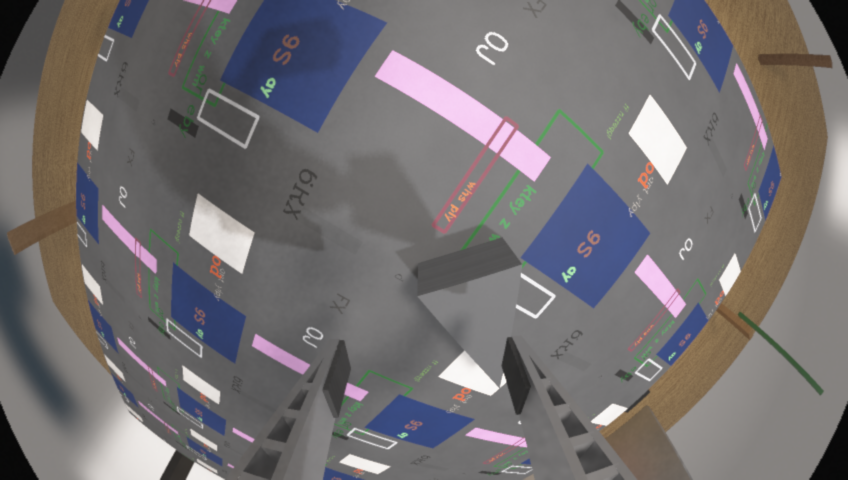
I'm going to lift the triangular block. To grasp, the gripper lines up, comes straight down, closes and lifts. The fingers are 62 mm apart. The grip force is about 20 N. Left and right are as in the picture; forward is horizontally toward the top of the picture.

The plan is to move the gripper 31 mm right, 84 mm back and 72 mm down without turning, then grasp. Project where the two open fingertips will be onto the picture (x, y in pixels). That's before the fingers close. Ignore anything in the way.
[424, 368] and [502, 363]

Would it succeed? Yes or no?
Yes

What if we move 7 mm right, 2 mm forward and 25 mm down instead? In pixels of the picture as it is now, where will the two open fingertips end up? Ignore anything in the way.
[372, 315] and [505, 311]

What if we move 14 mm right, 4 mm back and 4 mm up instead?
[383, 369] and [536, 361]

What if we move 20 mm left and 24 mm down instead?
[319, 317] and [449, 318]

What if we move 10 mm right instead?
[371, 355] and [526, 349]

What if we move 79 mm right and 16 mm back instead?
[532, 376] and [635, 354]

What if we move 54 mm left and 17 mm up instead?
[219, 366] and [359, 387]

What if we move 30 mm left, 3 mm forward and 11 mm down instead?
[289, 327] and [427, 332]

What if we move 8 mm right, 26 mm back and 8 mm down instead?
[376, 382] and [506, 377]
